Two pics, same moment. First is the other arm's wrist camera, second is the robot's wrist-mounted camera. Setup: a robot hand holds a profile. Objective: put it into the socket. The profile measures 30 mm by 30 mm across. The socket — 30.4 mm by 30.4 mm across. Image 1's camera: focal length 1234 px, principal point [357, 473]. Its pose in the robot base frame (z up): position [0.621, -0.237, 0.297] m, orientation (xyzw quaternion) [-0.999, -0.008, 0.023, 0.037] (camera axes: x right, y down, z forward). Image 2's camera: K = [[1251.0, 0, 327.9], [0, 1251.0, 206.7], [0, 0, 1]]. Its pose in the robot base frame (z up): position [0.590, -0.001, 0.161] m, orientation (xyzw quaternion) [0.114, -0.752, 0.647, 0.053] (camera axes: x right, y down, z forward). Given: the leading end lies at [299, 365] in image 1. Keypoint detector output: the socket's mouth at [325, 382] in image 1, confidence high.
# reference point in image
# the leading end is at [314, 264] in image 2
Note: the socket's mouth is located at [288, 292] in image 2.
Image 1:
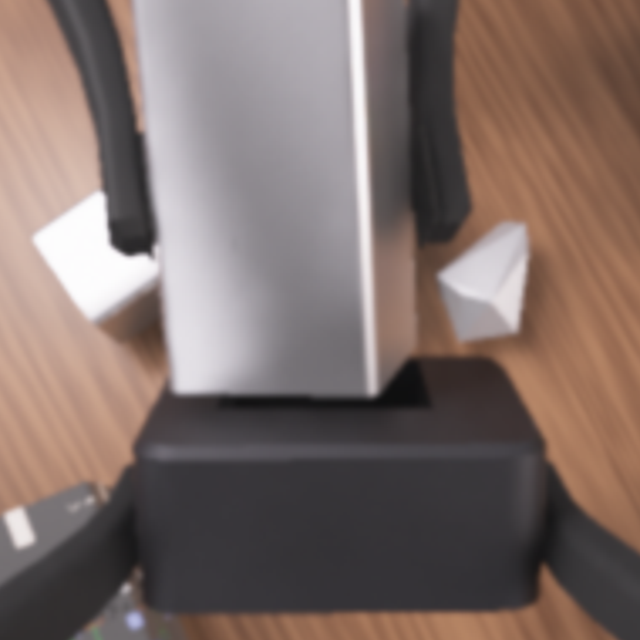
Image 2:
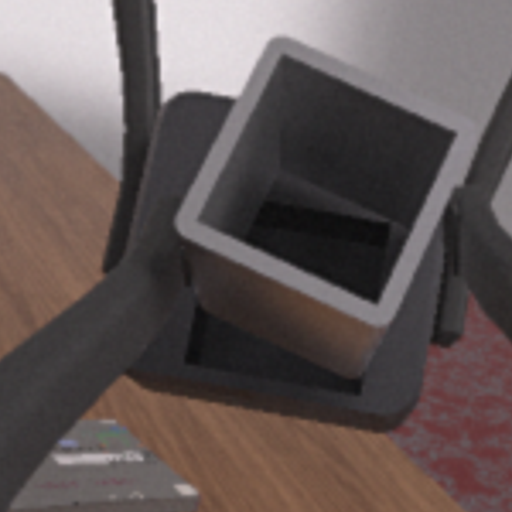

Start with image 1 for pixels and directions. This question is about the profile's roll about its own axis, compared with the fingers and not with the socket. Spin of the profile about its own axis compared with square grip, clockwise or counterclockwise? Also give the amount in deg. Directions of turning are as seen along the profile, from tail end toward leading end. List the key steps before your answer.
Across its leading end, its midline runs from [202, 364] to [399, 367]
Square in the fingers, that would run from [197, 376] to [397, 355]
So it's rolled about 27° clockwise
So: 27° clockwise
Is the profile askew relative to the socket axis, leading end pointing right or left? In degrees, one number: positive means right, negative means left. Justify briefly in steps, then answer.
Leading end at [299, 365]
30 mm back along its center line: [285, 155]
If it were straight, that would be at [295, 155]
The difference has a component of 10.1 px left
At about 7.21 px/mm, that's 10.1 / 7.21 = 1.4 mm
Its tail end leans asin(1.4 / 30) = 3° that way, so its leading end points right
So: 3
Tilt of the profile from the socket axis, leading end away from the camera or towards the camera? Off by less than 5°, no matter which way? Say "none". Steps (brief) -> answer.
If it were straight, the profile would be seen about 76° from end-on
It's seen about 76° from end-on
Its tail end leans 76 - 76 = 0°
So: none
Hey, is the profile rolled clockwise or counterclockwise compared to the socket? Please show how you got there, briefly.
Across its leading end, its midline runs from [202, 364] to [399, 367]
Matched to the socket, that would run from [197, 371] to [401, 360]
So it's rolled about 15° clockwise
So: clockwise
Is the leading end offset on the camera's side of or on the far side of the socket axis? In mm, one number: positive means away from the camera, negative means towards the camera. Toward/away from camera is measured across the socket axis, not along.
-4.7
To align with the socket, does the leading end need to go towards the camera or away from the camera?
away
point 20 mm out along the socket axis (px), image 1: [323, 249]
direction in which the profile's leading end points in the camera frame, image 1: [0.05, 0.94, 0.33]
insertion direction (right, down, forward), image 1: [0.00, 0.95, 0.32]
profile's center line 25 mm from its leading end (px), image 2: [320, 229]
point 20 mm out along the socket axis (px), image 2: [284, 268]
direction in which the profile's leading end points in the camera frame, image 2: [-0.04, 0.26, 0.97]
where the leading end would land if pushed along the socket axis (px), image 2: [315, 269]
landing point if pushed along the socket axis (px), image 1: [299, 390]
